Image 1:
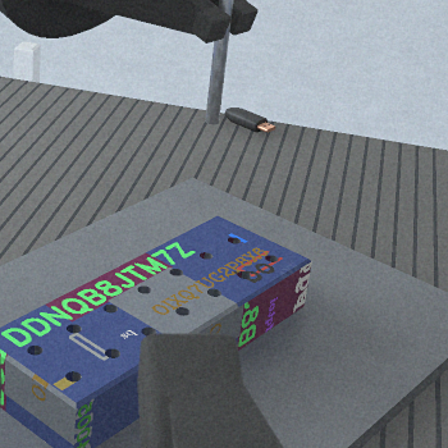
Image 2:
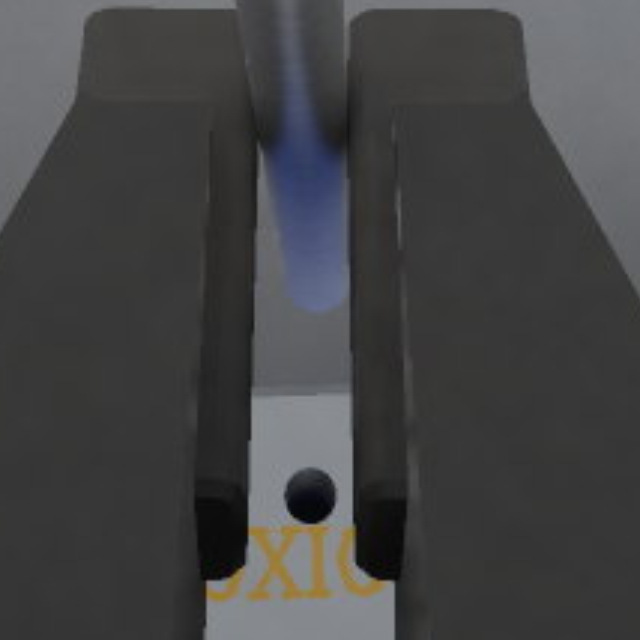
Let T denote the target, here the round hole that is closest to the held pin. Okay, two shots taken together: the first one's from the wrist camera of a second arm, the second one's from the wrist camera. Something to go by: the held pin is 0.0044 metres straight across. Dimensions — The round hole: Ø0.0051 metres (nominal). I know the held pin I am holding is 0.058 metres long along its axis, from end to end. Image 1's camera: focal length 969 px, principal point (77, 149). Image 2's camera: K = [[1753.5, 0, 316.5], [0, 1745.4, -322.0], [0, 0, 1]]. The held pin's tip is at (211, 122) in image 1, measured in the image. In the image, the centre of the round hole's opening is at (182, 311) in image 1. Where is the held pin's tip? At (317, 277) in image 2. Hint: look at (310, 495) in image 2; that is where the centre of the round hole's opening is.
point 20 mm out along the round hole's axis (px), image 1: (188, 262)
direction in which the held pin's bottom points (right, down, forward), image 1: [-0.05, 0.92, 0.39]
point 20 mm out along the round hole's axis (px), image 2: (311, 463)
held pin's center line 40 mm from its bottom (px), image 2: (297, 75)
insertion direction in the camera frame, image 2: [-0.01, 0.54, 0.84]
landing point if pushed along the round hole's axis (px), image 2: (311, 460)
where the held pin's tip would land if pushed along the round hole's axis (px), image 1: (189, 315)

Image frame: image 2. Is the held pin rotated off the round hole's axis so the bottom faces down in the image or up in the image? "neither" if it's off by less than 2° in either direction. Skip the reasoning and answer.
neither

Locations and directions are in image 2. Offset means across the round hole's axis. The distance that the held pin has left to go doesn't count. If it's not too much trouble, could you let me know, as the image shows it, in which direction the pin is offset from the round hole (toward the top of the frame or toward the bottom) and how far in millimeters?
Toward the top of the frame, 3.2 mm

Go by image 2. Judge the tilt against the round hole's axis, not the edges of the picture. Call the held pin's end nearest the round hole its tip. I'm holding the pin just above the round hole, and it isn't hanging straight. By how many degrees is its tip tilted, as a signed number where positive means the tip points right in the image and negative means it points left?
2°

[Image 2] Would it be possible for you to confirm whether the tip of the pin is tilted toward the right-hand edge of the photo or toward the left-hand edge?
It is tilted toward the right-hand edge.

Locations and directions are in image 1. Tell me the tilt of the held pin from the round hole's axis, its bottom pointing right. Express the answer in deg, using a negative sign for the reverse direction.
0

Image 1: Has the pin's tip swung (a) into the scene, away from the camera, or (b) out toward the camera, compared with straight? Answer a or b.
b
